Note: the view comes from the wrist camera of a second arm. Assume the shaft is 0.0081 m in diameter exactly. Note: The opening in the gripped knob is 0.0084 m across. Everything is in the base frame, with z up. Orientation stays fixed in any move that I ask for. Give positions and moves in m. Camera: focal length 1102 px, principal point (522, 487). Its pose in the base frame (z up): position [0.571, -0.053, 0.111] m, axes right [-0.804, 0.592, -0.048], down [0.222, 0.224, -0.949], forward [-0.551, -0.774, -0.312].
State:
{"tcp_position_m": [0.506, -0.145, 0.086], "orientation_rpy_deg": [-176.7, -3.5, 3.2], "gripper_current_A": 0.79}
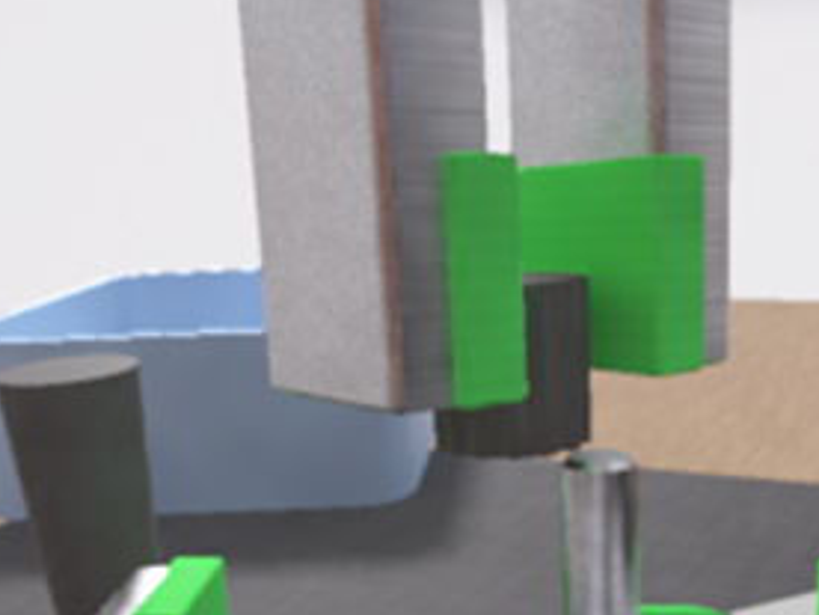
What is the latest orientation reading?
[-176.7, -3.5, 3.2]
